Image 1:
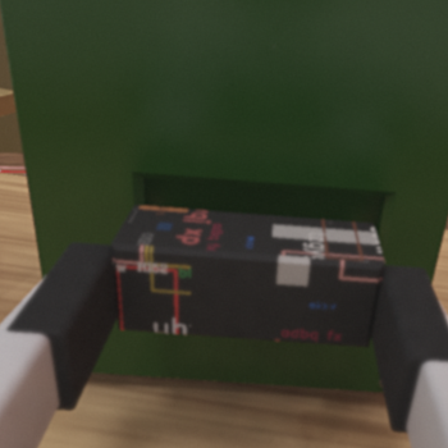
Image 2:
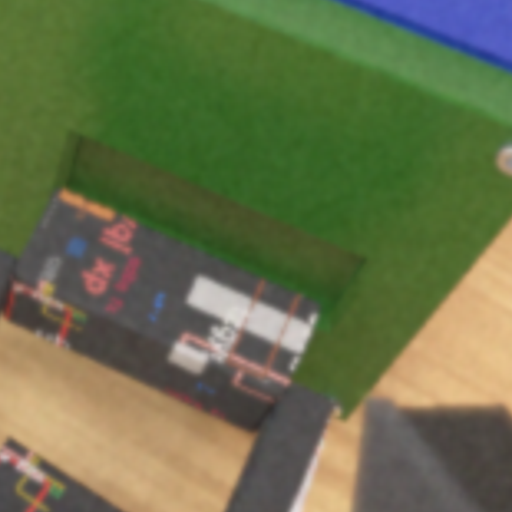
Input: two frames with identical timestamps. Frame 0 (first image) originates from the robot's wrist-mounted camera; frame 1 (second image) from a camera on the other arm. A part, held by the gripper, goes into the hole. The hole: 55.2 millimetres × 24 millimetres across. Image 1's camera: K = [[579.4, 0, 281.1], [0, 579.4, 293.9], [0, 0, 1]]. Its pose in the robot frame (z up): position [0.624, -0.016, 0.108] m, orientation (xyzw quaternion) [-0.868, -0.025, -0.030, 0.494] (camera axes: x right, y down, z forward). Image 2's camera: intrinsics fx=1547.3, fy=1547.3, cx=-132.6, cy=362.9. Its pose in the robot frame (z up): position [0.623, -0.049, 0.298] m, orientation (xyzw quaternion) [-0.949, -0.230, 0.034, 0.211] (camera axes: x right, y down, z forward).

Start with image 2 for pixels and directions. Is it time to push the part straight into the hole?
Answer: Not yet. Shift the part 1.7 mm to the right. Then push it straight in.
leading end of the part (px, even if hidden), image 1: (252, 253)
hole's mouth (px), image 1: (261, 239)
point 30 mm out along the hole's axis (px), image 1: (254, 306)
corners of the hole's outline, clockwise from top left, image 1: (141, 181), (386, 199), (370, 291), (146, 275)
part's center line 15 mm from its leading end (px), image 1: (248, 287)
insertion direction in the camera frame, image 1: [0.01, -0.51, 0.86]
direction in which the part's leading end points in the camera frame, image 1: [0.01, -0.51, 0.86]
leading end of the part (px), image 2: (177, 267)
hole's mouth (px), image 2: (203, 234)
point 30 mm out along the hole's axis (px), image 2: (141, 365)
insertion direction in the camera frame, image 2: [0.45, -0.81, 0.38]
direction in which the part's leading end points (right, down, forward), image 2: [0.45, -0.81, 0.38]
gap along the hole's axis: 9.2 mm
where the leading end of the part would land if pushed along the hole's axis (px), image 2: (195, 228)
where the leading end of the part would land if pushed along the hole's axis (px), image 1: (254, 235)
